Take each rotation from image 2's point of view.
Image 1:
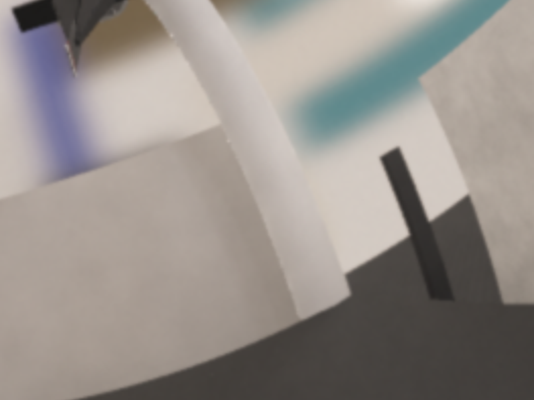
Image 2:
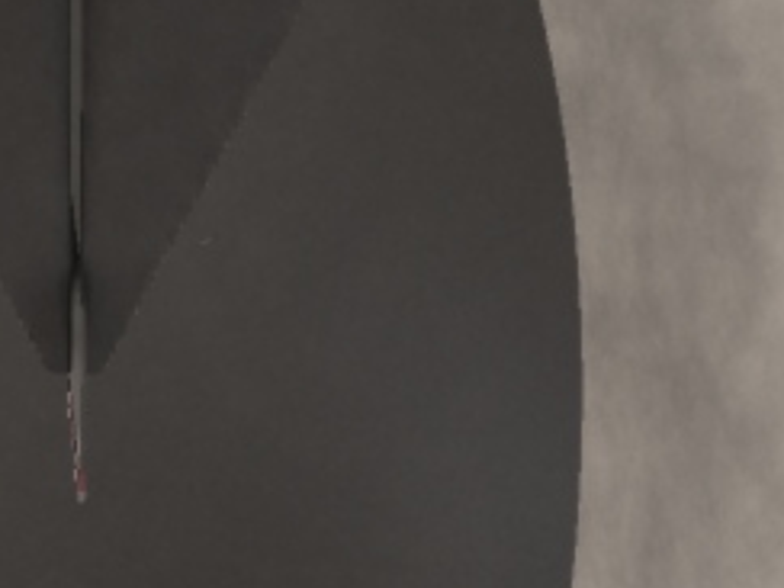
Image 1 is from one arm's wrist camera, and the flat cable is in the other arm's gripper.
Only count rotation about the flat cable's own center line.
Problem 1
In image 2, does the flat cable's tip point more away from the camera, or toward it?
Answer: away

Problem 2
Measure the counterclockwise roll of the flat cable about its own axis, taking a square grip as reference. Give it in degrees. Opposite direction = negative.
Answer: 5
